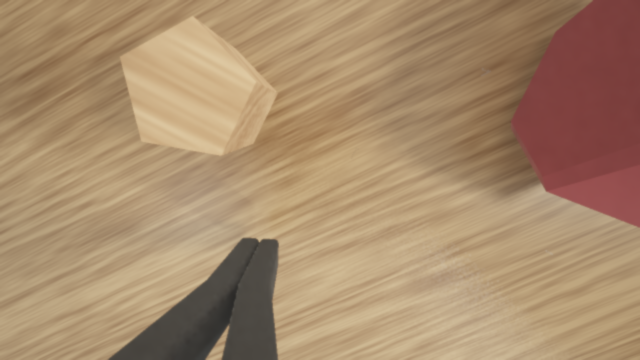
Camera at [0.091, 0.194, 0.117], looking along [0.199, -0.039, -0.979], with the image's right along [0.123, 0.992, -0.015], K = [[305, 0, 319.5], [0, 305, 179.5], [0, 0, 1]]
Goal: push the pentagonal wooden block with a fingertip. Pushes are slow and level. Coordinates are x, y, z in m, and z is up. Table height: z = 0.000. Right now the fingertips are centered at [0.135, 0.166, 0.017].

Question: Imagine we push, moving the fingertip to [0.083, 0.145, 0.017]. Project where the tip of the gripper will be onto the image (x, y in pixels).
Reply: [169, 110]

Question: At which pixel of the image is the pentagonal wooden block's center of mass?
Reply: [212, 96]

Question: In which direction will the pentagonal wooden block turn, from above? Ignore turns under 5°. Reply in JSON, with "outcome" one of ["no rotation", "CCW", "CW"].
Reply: {"outcome": "CW"}
